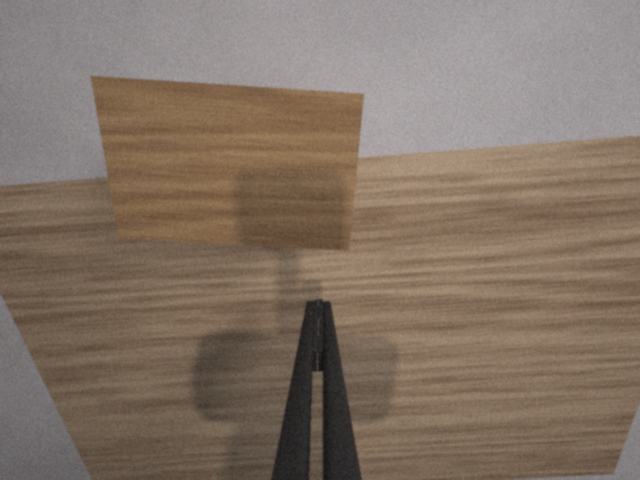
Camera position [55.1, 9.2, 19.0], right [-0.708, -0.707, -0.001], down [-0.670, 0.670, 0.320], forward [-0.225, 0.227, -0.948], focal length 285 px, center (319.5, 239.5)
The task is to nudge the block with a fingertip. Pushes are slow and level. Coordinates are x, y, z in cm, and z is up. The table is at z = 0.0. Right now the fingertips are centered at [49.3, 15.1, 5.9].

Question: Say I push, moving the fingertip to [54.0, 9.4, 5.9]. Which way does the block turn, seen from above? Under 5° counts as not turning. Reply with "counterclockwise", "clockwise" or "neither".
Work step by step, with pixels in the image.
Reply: The push goes from [318, 309] to [335, 166].
In the image, it goes mostly up.
The center of mass is at [256, 163]. Projected to the push's height, it's at [249, 166].
The push's line passes right of the center of mass.
Pushing up, right of the center of mass, turns it counterclockwise.
Answer: counterclockwise

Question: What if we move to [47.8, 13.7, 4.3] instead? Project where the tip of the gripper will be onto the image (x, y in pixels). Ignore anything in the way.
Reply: [353, 294]

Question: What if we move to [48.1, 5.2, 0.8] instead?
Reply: [444, 179]

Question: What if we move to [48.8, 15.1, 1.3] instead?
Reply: [324, 277]
